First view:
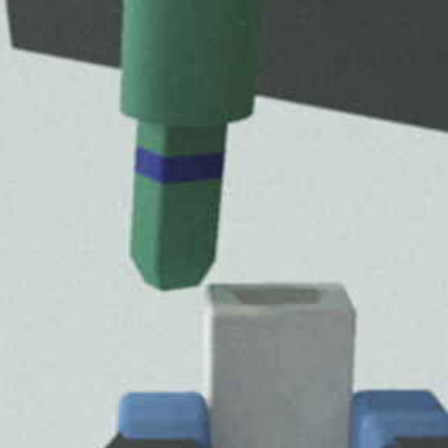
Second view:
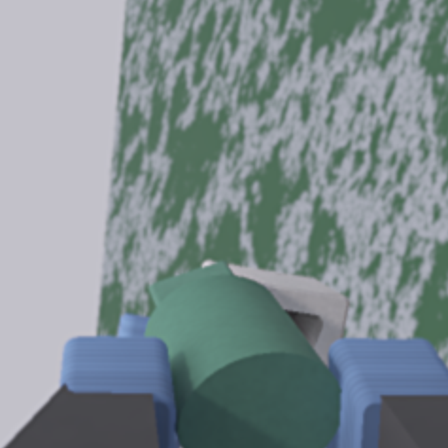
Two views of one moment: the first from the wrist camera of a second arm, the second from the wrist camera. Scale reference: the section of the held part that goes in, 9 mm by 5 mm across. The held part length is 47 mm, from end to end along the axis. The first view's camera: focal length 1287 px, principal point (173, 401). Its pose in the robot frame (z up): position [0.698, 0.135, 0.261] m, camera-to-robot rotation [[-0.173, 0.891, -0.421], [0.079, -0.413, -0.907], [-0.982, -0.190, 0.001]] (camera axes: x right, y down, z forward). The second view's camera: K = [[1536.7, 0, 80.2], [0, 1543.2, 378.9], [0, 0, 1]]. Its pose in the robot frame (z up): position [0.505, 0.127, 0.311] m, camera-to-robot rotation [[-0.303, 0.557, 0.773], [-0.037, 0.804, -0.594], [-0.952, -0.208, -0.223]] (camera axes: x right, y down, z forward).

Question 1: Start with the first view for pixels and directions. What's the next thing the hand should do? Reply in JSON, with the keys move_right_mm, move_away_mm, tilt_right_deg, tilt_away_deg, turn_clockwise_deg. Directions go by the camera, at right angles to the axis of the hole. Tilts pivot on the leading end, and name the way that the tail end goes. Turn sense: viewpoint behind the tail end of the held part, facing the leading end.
{"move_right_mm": 10.9, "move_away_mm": -3.1, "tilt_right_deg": -4, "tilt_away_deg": 7, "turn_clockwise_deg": 28}

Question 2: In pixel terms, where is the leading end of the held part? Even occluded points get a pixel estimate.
(174, 283)

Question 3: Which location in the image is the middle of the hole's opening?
(278, 296)

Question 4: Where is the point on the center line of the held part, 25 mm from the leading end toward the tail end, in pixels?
(192, 45)

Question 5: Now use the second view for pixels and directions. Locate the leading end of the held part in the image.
(189, 287)

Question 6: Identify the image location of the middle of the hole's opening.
(277, 334)

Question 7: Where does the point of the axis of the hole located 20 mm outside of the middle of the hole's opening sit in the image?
(303, 360)

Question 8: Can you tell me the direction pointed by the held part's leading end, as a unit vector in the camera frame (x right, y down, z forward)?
[-0.06, -0.29, 0.96]

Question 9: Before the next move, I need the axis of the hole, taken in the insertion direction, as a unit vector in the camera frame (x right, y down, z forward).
[-0.01, -0.15, 0.99]

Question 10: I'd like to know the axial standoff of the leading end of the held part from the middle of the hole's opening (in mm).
0.4 mm

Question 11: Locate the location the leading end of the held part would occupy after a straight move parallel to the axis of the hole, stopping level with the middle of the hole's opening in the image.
(189, 286)

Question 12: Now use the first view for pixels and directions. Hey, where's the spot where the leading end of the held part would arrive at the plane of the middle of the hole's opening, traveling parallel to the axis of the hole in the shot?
(174, 287)
